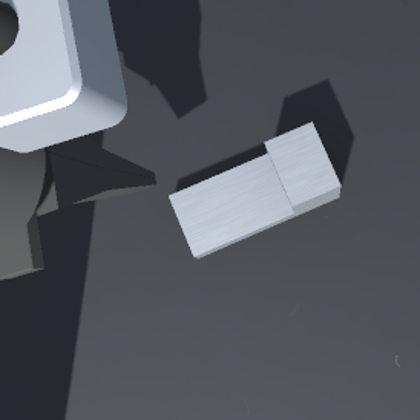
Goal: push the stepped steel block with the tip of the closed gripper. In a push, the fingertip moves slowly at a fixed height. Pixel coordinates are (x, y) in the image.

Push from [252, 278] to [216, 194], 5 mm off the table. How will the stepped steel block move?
It slides, and turns clockwise by about 40° (seen from above).
